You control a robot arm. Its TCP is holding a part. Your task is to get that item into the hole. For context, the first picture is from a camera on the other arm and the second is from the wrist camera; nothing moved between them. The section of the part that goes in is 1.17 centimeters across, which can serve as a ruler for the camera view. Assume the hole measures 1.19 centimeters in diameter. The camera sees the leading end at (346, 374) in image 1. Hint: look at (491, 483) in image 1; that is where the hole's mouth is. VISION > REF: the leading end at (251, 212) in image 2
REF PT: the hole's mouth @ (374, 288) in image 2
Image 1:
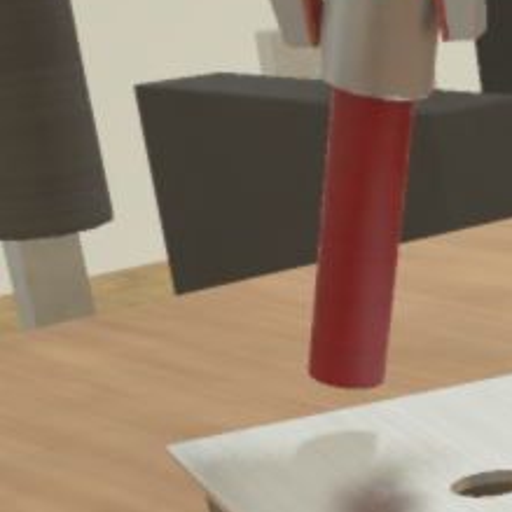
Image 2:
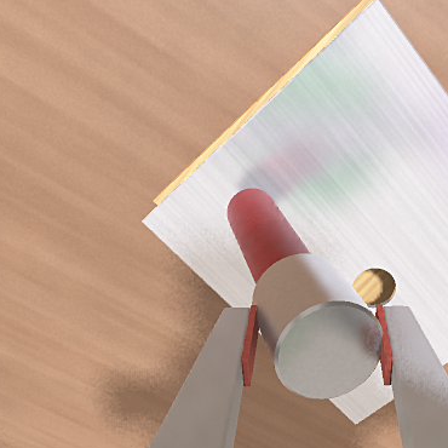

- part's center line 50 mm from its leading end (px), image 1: (377, 57)
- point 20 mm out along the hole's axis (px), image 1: (473, 349)
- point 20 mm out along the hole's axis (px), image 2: (381, 323)
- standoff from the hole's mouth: 9.6 mm
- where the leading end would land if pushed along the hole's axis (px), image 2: (255, 200)
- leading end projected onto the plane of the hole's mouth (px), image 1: (356, 432)
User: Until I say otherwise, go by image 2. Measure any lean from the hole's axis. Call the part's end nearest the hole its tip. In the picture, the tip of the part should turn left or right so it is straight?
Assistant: right
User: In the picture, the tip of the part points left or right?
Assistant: left
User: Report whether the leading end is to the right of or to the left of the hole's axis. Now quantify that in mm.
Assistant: left, 30.7 mm
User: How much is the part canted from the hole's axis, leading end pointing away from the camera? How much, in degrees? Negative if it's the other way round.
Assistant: -1
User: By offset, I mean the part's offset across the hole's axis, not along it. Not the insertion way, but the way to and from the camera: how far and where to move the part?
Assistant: 24.7 mm farther from the camera
